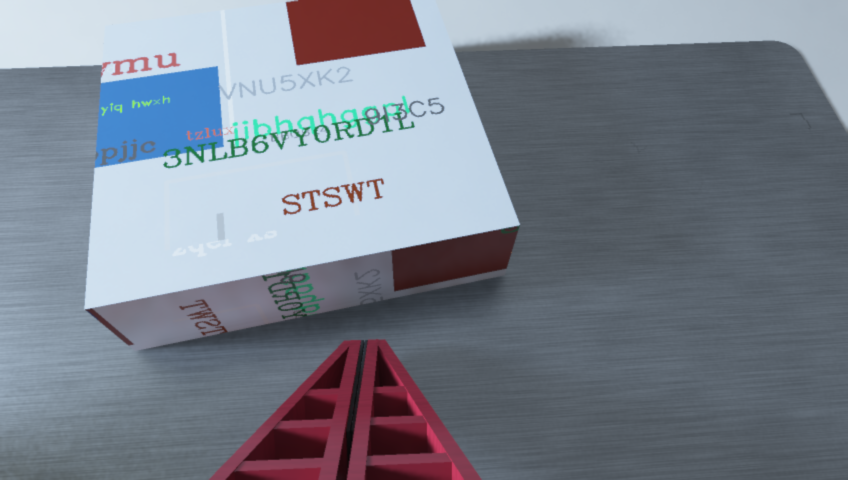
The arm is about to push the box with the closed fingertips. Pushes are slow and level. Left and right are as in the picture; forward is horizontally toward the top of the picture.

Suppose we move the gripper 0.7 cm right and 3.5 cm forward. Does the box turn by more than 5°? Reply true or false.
true

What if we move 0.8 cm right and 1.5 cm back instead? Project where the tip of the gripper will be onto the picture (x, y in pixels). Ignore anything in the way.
(398, 423)

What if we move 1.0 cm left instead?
(323, 363)

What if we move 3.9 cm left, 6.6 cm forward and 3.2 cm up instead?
(218, 72)
